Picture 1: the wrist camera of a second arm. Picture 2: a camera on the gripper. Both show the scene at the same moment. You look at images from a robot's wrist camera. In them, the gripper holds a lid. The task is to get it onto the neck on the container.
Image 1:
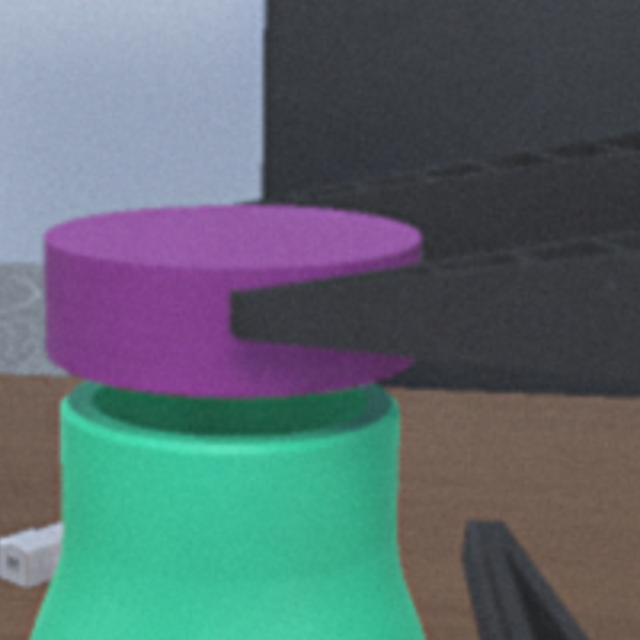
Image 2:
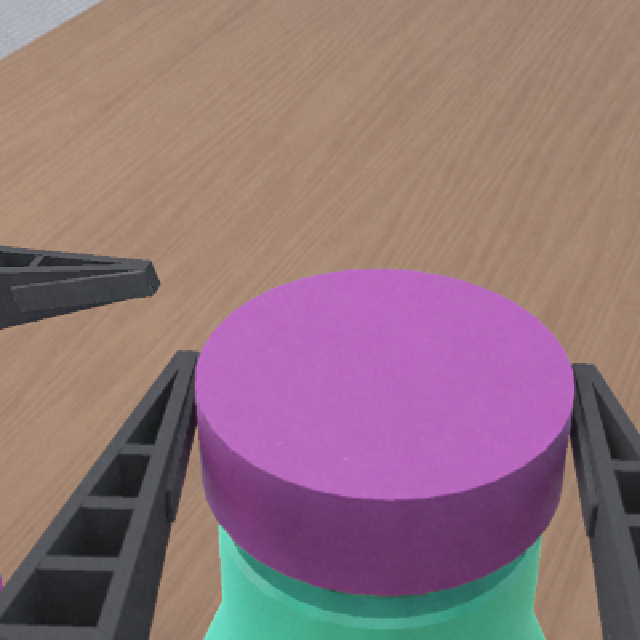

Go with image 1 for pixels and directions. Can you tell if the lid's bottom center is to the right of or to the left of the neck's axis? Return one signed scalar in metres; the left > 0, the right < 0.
0.0000
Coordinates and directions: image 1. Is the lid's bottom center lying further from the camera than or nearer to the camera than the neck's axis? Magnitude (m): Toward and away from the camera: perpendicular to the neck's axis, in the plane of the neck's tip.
0.0000 m
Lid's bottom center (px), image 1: (229, 349)
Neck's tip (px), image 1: (229, 397)
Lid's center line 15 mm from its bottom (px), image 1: (230, 236)
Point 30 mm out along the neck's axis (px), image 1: (231, 170)
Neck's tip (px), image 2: (380, 498)
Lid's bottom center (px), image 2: (382, 461)
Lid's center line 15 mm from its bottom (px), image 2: (384, 371)
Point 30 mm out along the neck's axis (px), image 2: (386, 317)
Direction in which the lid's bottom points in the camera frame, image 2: [-0.02, 0.86, 0.51]
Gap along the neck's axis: 0.0065 m
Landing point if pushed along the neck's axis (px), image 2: (380, 498)
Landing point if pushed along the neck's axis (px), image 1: (229, 397)
